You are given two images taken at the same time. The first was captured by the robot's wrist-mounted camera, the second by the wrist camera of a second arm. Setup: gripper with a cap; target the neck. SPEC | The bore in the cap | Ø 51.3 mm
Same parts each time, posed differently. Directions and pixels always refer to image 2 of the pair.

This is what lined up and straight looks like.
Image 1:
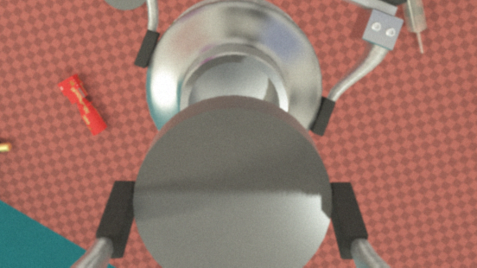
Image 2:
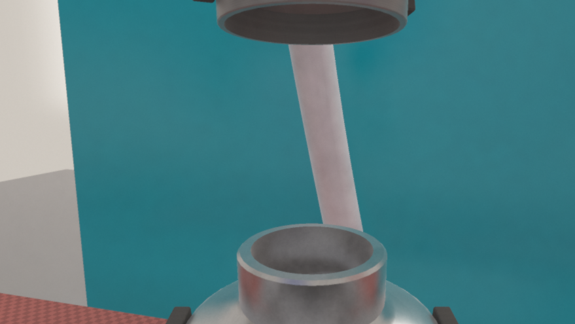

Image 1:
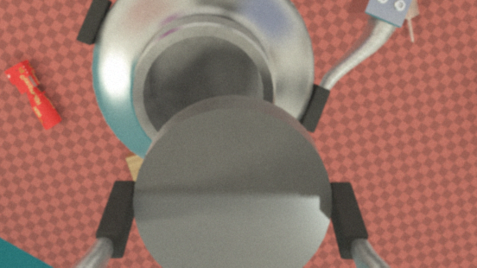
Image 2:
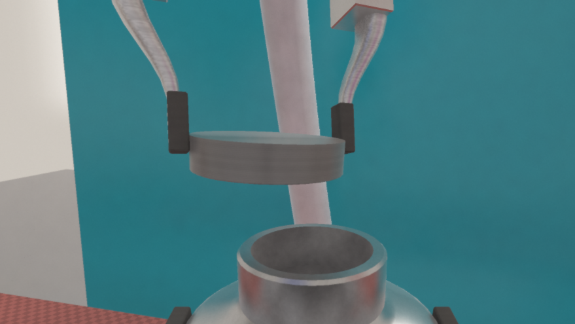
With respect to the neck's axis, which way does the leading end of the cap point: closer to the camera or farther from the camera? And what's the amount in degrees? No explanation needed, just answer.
0 deg
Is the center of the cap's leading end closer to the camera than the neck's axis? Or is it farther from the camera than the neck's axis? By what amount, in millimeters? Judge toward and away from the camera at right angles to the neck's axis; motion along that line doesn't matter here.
Farther, 15.7 mm
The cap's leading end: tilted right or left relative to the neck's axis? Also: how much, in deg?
Left, 3 deg
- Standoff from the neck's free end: 24.3 mm

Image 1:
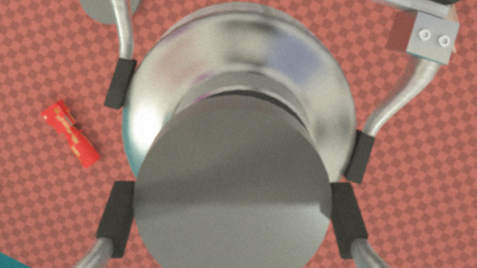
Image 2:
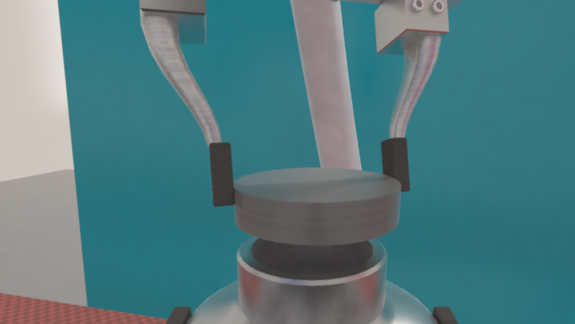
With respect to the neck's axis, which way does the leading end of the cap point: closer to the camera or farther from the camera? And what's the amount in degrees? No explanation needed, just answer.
0 deg
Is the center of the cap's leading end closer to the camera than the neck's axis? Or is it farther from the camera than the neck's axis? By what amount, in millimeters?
Farther, 2.2 mm
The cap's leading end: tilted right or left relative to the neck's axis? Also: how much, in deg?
0 deg
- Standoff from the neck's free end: 10.4 mm

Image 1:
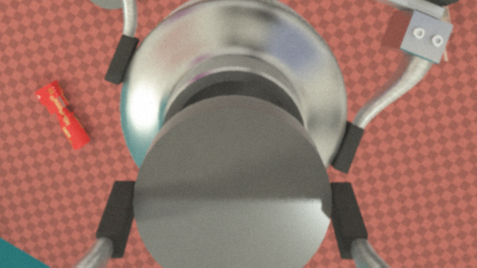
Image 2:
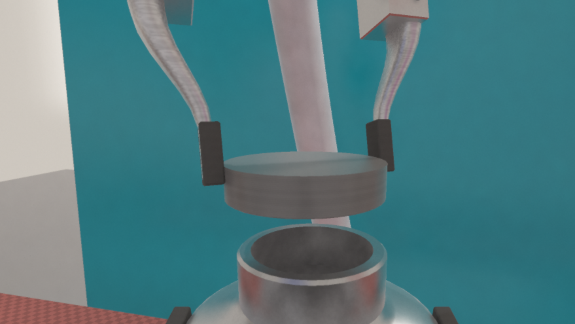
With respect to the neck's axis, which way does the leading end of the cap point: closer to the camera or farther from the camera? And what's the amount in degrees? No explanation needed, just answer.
0 deg
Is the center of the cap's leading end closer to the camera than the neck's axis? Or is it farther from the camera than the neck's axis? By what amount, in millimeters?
Farther, 5.9 mm
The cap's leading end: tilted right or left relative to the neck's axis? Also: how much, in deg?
0 deg
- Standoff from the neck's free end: 16.7 mm
